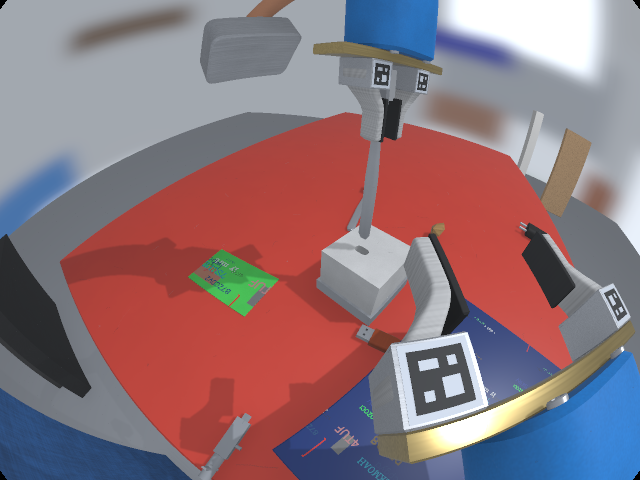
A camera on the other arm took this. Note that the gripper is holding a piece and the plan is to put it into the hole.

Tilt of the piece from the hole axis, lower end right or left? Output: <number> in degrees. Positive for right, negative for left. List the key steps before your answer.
Lower end at (363, 237)
50 mm back along its center line: (370, 183)
If it were straight, that would be at (372, 183)
The difference has a component of 1.5 px left
At about 1.37 px/mm, that's 1.5 / 1.37 = 1.1 mm
Its tail end leans asin(1.1 / 50) = 1° that way, so its lower end points right
So: 1
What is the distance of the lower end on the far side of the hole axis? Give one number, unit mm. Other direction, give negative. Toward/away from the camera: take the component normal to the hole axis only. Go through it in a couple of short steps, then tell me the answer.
Lower end at (363, 237), hole at (361, 250)
Gap along the axis ≈ 11.3 mm
Pushed straight in, it lands at (361, 247)
Its miss has a component of 2.6 px away from the camera
Scale that way ≈ 0.75 px/mm
Offset = 2.6 / 0.75 = 3.5 mm
So: 3.5
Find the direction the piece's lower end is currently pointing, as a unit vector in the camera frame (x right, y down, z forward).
[-0.01, 0.77, 0.64]
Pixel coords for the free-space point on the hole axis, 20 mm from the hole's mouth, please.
(365, 231)
